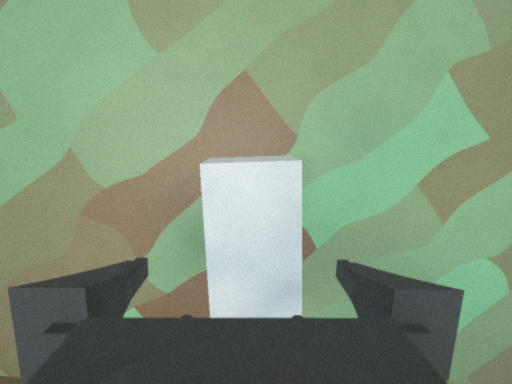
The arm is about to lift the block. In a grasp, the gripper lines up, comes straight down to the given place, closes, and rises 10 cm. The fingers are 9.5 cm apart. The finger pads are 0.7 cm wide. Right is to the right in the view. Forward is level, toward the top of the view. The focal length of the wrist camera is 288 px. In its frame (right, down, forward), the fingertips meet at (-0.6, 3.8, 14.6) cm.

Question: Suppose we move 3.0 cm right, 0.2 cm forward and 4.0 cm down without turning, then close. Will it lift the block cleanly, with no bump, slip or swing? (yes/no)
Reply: no

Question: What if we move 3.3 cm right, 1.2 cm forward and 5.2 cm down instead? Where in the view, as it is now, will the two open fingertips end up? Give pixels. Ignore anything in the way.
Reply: (222, 214) and (361, 216)

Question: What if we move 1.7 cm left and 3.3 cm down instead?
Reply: (139, 243) and (293, 244)
